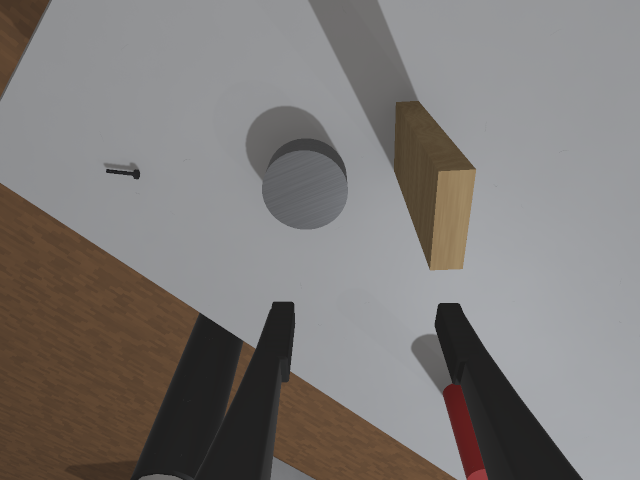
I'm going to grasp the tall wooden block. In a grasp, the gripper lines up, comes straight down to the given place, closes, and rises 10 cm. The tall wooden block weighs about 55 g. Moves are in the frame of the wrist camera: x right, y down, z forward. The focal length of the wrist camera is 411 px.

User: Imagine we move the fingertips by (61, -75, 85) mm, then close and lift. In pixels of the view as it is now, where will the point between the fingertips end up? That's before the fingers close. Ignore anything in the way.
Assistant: (471, 127)

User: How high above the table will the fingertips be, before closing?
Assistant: 84 mm

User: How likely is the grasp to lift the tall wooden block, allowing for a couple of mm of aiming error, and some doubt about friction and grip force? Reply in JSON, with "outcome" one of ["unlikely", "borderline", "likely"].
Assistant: {"outcome": "unlikely"}
